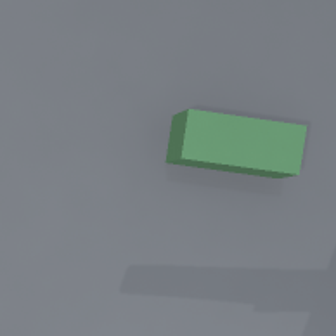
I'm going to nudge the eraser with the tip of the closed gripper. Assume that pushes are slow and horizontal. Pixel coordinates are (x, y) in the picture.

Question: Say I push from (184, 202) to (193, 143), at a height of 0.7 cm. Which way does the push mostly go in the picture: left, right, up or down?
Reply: up

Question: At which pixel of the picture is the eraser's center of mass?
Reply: (234, 144)

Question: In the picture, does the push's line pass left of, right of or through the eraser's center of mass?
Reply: Left of it

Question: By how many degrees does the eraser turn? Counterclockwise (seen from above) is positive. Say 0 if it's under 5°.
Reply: -22
